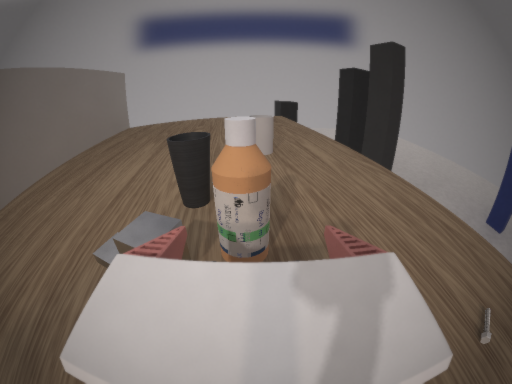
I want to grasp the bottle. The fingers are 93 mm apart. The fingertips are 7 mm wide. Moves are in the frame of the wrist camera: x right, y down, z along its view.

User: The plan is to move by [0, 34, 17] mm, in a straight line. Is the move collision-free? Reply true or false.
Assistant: true
